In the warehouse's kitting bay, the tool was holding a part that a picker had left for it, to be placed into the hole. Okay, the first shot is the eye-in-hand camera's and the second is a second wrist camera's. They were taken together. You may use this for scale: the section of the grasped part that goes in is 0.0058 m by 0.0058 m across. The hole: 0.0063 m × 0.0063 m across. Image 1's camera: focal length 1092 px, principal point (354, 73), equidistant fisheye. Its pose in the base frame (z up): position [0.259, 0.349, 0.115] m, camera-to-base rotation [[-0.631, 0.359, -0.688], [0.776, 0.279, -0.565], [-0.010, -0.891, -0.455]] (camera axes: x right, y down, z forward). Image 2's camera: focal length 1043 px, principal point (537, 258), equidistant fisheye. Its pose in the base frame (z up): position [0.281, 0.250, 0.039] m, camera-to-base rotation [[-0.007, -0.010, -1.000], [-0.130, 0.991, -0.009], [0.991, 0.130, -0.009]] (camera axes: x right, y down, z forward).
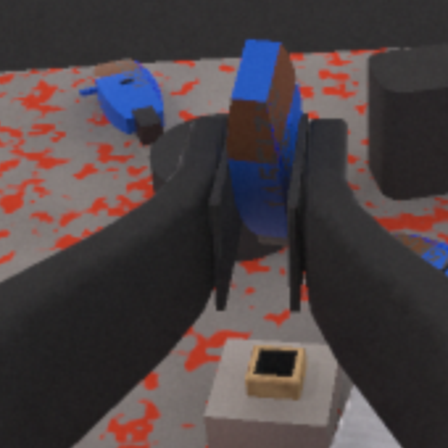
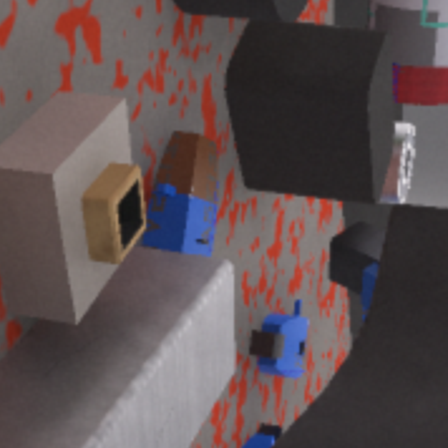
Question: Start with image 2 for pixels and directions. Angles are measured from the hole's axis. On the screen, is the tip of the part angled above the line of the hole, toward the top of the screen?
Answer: Yes
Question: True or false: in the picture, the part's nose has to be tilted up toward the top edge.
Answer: False
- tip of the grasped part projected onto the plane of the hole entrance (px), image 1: (288, 357)
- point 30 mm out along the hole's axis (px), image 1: (265, 219)
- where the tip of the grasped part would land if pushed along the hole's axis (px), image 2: (136, 221)
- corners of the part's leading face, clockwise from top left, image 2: (329, 237), (359, 219), (356, 260), (327, 279)
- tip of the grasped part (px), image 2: (343, 249)
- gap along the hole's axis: 2.7 cm
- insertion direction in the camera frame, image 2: [-0.99, -0.13, 0.01]
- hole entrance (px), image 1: (275, 362)
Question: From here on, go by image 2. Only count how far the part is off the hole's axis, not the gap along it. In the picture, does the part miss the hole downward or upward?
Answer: It misses downward in the picture.
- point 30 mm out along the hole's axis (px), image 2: (364, 246)
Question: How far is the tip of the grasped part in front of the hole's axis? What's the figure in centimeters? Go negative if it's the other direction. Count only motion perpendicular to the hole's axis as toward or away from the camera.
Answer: -0.2
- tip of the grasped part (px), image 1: (280, 230)
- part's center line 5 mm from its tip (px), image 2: (376, 264)
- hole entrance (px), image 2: (130, 214)
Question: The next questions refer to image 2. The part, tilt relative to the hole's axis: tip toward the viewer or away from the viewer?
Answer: away
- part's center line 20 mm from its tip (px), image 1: (269, 159)
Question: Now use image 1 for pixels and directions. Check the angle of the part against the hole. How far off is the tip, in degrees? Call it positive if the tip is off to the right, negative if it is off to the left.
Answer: +3°
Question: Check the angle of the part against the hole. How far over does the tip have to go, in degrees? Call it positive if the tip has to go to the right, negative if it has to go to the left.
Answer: -3°
